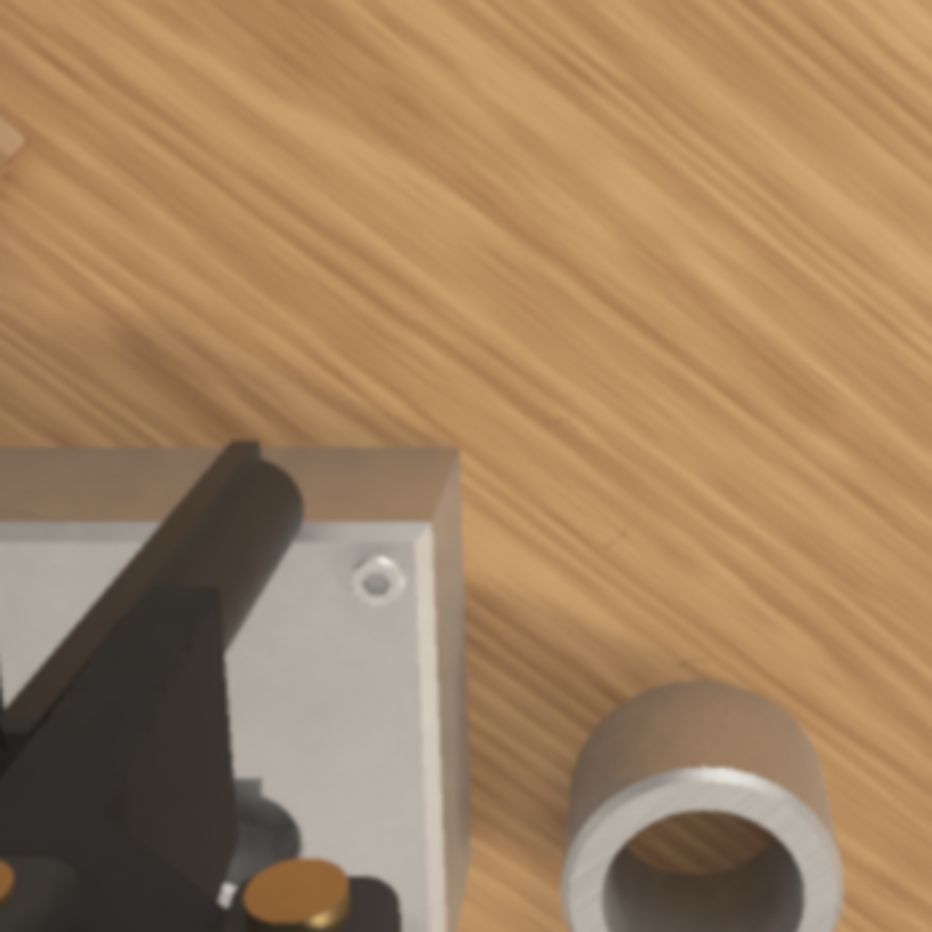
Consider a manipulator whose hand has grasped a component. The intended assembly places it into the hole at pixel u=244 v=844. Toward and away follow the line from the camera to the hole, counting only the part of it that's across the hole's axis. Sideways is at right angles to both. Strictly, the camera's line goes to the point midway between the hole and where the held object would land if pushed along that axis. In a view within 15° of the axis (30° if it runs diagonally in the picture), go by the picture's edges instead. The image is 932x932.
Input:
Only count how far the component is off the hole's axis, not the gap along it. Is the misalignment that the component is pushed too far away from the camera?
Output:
No
